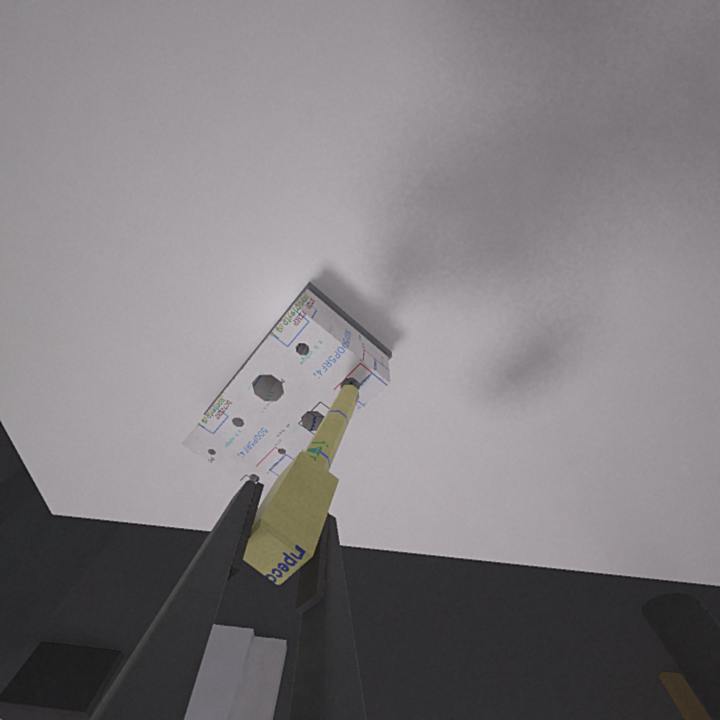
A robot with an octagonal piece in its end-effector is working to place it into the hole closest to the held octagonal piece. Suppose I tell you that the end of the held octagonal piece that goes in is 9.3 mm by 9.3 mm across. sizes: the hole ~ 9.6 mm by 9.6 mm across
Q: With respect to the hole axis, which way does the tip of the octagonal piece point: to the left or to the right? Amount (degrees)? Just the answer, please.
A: 9° right
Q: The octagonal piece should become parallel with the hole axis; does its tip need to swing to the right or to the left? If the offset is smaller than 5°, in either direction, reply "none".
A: left
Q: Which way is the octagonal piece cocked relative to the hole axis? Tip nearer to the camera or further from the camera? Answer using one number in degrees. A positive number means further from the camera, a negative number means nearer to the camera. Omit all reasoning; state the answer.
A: 6
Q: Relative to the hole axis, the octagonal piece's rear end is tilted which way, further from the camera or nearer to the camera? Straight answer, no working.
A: nearer
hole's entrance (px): (349, 386)
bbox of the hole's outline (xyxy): [340, 377, 359, 394]
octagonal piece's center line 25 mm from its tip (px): (336, 419)
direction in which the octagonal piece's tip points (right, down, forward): [0.20, -0.32, 0.93]
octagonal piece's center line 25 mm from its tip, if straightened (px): (345, 426)
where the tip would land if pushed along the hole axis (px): (350, 385)
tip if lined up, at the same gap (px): (348, 394)
